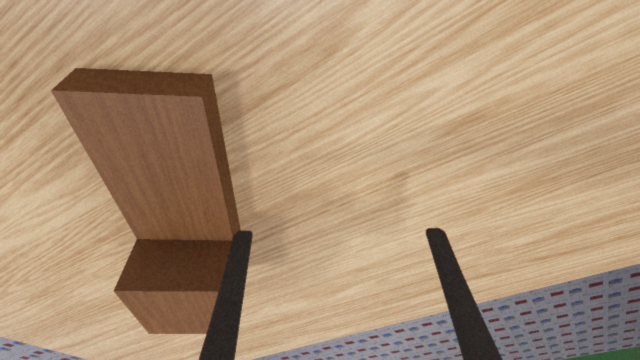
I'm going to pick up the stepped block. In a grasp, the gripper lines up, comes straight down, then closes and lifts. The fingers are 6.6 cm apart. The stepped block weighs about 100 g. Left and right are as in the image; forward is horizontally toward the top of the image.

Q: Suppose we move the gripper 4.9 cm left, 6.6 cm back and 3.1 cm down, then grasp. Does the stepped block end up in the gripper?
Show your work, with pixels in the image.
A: Open fingertips: [191, 258] and [304, 256]
Their height above the table: 0.9 cm
Way in: a finger hits the stepped block at [170, 315].
Answer: No.

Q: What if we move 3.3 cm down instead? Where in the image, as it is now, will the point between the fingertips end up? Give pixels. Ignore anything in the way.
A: [334, 171]

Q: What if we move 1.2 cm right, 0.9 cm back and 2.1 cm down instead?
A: [362, 204]
